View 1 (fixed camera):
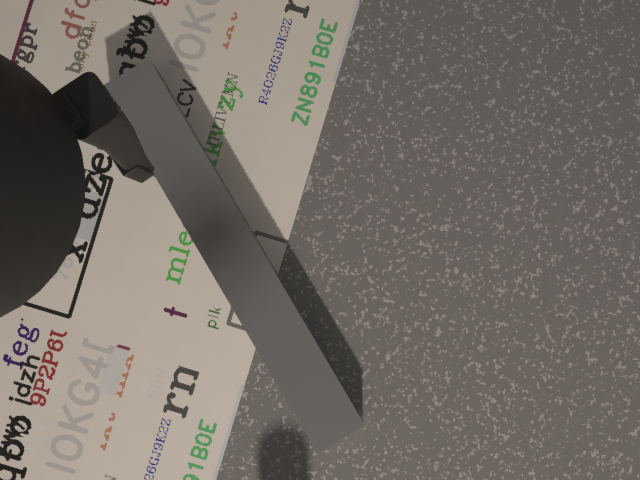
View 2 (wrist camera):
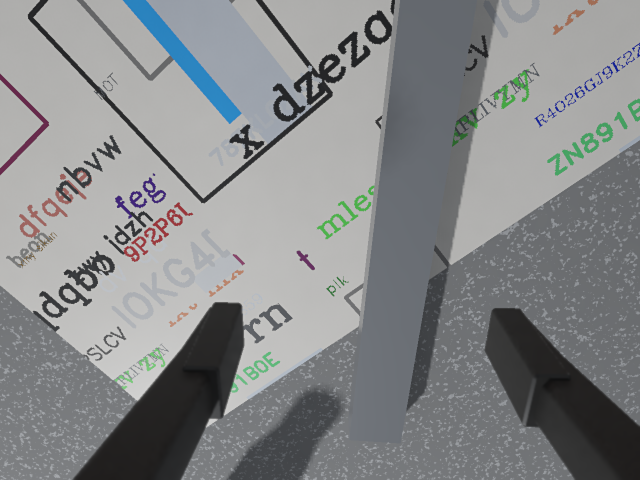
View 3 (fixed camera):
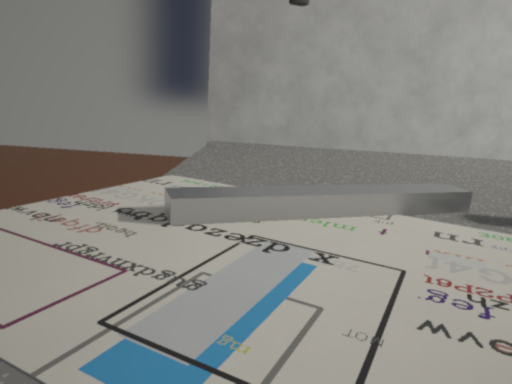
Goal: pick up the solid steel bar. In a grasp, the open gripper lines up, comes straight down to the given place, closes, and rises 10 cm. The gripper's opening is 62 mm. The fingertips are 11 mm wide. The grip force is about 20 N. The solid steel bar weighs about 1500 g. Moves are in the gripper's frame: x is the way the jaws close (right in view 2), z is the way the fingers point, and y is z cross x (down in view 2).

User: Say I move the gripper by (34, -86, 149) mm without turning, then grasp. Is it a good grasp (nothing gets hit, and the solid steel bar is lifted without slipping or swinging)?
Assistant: No

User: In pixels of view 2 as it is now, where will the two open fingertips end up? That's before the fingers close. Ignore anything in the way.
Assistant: (359, 6) and (487, 7)

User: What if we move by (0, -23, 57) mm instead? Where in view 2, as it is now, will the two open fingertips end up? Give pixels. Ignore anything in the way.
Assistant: (268, 179) and (445, 182)

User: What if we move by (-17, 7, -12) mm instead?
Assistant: (166, 375) and (428, 381)
